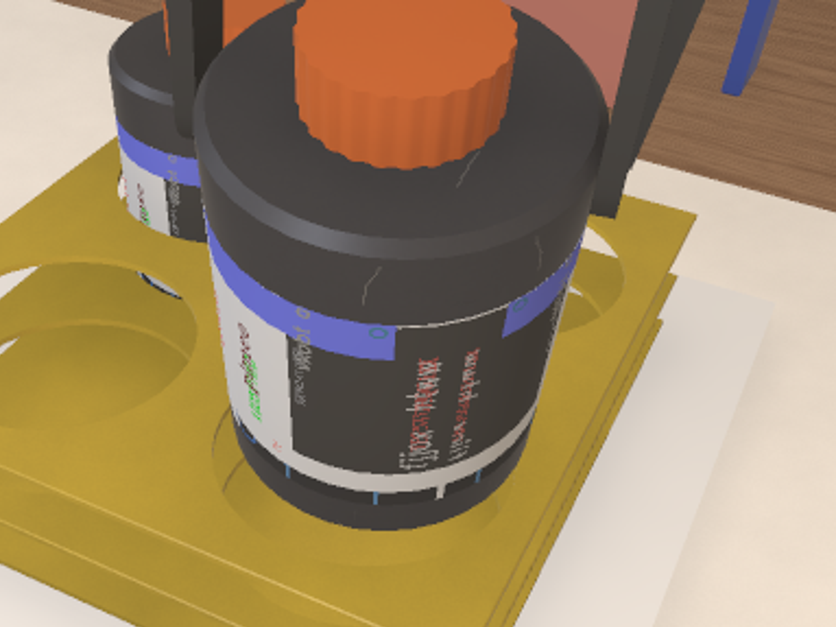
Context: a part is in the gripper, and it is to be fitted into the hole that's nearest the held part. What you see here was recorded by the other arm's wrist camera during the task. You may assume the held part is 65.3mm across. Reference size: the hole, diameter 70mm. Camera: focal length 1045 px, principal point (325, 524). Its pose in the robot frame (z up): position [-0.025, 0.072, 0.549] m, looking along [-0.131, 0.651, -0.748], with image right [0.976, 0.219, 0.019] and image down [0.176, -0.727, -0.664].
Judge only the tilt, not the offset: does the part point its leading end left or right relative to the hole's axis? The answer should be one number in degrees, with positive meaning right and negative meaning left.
1
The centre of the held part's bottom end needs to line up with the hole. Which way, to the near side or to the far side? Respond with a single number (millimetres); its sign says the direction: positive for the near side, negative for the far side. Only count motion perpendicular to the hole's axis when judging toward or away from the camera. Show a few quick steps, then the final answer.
Leading end at (380, 408), hole at (364, 448)
Gap along the axis ≈ 13.5 mm
Pushed straight in, it lands at (377, 452)
Its miss has a component of 2.7 px to the near side
Scale that way ≈ 3.04 px/mm
Offset = 2.7 / 3.04 = 0.9 mm
Final answer: -0.9
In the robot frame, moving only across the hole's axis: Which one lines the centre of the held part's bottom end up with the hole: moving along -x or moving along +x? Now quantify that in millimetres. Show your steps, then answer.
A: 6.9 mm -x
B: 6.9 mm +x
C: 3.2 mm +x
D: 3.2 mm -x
Move right ≈ -3.1 mm, along [0.99, 0.14, 0.00]
Move to the far side ≈ 0.9 mm, along [-0.14, 0.99, 0.00]
x: -3.1 × 0.99 + 0.9 × -0.14 = -3.2 mm
Final answer: D
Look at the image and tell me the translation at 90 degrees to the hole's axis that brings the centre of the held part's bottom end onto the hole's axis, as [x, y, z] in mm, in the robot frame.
[-3.2, 0.4, 0.0]
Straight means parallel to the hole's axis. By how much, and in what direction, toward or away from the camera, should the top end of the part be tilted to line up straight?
11° away from the camera
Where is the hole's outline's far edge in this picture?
(371, 352)
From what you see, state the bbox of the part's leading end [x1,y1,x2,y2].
[242, 305, 519, 526]
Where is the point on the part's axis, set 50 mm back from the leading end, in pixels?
(391, 238)
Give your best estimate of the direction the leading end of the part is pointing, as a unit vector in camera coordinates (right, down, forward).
[0.01, 0.52, 0.86]
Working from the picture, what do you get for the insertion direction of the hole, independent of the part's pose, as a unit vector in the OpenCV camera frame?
[-0.02, 0.66, 0.75]
